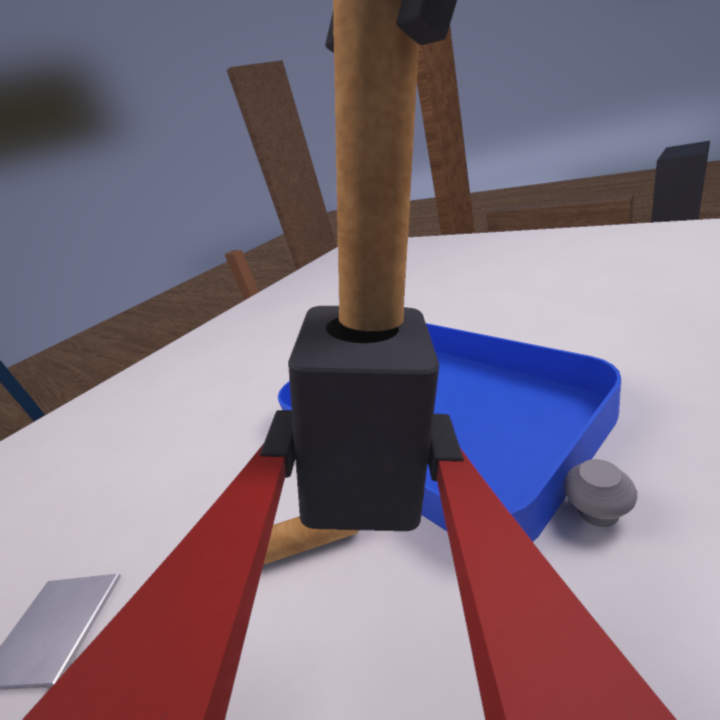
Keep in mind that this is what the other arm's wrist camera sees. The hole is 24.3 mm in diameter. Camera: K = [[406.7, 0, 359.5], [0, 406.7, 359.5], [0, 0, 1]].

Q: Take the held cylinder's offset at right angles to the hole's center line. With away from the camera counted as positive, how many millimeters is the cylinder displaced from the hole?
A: 6.0 mm
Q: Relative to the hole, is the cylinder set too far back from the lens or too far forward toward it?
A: Too far back from the lens, 6.0 mm.
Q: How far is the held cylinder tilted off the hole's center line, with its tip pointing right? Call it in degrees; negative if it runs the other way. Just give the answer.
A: 1
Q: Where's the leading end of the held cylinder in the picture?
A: (371, 318)
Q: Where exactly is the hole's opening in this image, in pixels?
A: (362, 327)
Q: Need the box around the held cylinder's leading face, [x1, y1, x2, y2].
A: [339, 308, 403, 331]
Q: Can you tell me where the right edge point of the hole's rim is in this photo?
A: (398, 328)
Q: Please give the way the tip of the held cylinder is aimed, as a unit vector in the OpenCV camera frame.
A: [-0.01, 0.89, 0.45]
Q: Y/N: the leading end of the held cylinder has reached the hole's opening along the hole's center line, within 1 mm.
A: yes
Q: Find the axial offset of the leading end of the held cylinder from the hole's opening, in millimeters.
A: 0.9 mm
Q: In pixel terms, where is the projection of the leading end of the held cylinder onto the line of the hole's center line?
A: (362, 325)
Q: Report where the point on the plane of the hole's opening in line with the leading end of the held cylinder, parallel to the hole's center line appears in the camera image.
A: (371, 321)
